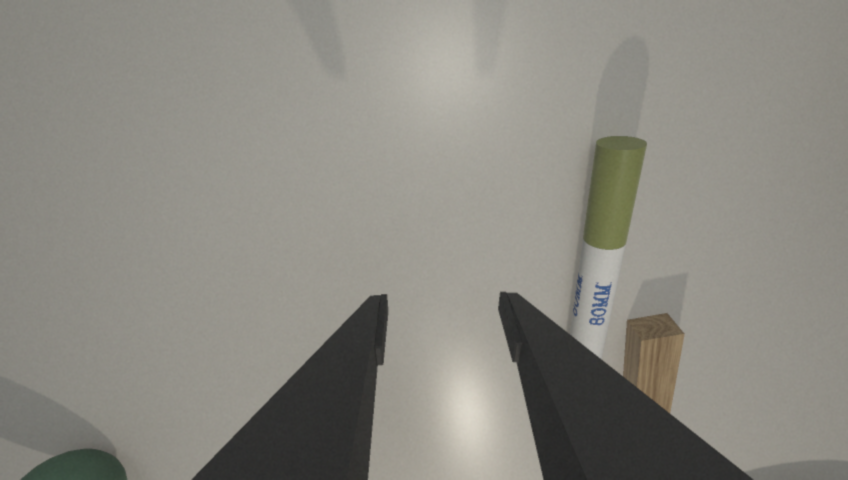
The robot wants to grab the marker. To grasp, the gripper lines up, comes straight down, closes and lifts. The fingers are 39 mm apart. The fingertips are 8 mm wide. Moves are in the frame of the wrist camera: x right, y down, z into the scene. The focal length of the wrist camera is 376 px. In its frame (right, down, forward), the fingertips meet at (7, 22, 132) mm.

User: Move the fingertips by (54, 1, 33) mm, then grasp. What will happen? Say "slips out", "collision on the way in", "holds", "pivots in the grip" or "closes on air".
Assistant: collision on the way in

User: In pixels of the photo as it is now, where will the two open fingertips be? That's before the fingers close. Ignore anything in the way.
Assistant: (518, 292) and (606, 290)
